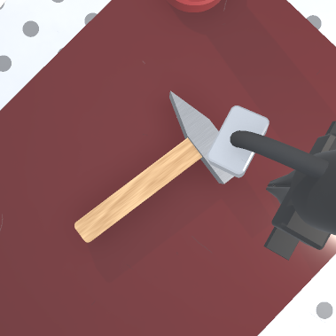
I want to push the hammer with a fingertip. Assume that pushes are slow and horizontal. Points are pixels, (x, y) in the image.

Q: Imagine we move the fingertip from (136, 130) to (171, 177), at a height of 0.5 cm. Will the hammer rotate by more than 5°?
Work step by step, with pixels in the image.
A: In the image, it goes mostly down.
The center of mass is at (201, 146).
The push's line passes left of the center of mass.
Pushing down, left of the center of mass, turns it counterclockwise.
Answer: Yes.
